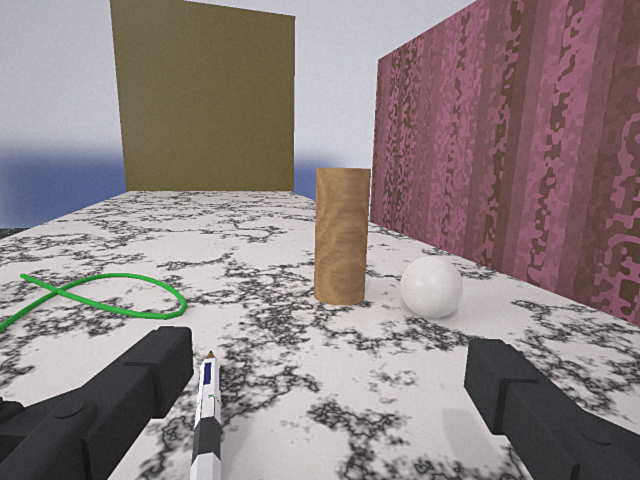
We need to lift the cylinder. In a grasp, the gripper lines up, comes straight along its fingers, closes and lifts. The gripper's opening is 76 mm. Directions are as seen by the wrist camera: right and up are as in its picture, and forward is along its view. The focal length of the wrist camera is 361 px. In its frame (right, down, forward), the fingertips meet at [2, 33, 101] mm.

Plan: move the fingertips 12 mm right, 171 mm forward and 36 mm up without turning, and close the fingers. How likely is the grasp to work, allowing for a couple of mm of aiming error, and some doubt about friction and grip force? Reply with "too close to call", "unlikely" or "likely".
too close to call

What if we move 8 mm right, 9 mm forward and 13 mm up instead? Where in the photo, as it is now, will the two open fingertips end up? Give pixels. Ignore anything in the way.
[228, 300] and [478, 309]

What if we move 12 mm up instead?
[193, 308] and [465, 318]

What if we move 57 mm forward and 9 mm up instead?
[239, 292] and [412, 298]

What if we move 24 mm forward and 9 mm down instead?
[216, 354] and [435, 363]

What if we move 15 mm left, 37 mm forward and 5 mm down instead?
[188, 336] and [387, 344]

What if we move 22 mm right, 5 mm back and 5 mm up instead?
[268, 339] and [558, 351]

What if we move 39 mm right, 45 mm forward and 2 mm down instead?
[328, 323] and [519, 330]
